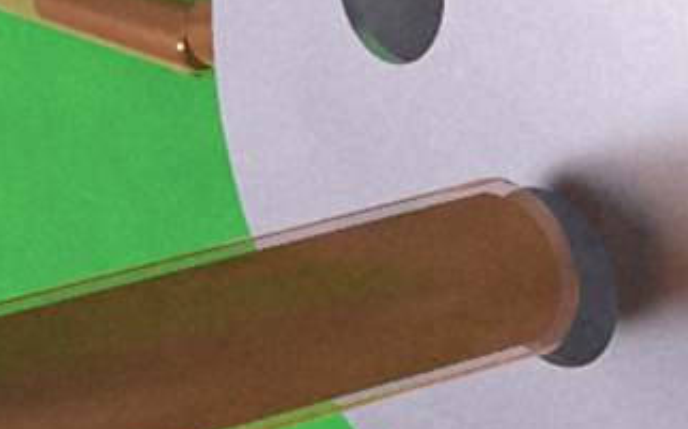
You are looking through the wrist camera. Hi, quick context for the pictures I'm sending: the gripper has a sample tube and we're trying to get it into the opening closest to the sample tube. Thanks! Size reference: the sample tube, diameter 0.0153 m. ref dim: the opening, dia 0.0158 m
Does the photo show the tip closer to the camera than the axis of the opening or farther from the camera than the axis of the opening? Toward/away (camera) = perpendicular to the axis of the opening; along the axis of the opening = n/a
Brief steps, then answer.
Tip at (520, 262), opening at (547, 277)
Gap along the axis ≈ 3.7 mm
Pushed straight in, it lands at (556, 253)
Its miss has a component of 16.8 px closer to the camera
Scale that way ≈ 7.89 px/mm
Offset = 16.8 / 7.89 = 2.1 mm
Answer: closer

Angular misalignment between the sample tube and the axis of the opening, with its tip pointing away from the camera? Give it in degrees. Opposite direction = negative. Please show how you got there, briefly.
Tip at (520, 262)
30 mm back along its center line: (201, 349)
If it were straight, that would be at (208, 344)
The difference has a component of 9.3 px farther from the camera
At about 5.88 px/mm, that's 9.3 / 5.88 = 1.6 mm
Its tail end leans asin(1.6 / 30) = 3° that way, so its tip points closer to the camera
Answer: -3

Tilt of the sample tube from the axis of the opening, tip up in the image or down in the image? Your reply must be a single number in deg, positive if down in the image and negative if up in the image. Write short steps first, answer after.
Tip at (520, 262)
30 mm back along its center line: (201, 349)
If it were straight, that would be at (208, 344)
The difference has a component of 3.0 px down in the image
At about 12.93 px/mm, that's 3.0 / 12.93 = 0.2 mm
Its tail end leans asin(0.2 / 30) = 0° that way
Answer: 0

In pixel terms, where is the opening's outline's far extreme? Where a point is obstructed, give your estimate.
(490, 291)

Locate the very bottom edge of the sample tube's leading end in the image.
(548, 342)

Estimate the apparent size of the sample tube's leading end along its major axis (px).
167 px

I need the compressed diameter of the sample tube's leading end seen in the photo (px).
99 px

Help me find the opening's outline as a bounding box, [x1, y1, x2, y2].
[483, 187, 617, 368]
